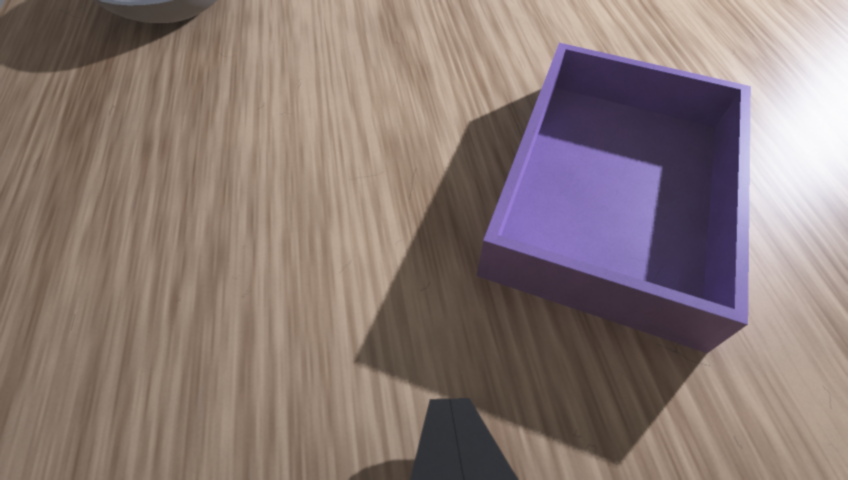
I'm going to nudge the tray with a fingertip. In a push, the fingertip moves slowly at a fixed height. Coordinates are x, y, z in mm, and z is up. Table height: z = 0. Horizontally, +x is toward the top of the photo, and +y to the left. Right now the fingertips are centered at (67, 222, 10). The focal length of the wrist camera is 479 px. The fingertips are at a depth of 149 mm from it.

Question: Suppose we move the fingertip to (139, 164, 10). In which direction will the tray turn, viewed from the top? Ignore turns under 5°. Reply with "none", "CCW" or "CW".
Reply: none
